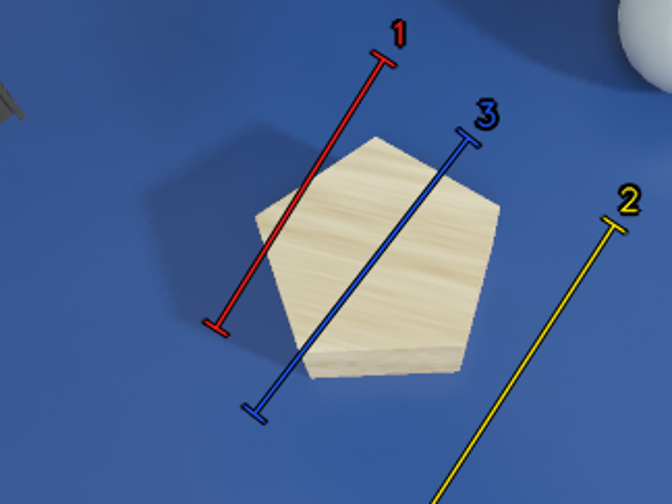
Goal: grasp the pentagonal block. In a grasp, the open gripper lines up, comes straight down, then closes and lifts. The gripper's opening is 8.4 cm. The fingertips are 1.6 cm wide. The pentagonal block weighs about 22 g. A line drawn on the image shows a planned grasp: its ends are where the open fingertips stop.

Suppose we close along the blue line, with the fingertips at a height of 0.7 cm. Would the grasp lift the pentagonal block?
Yes
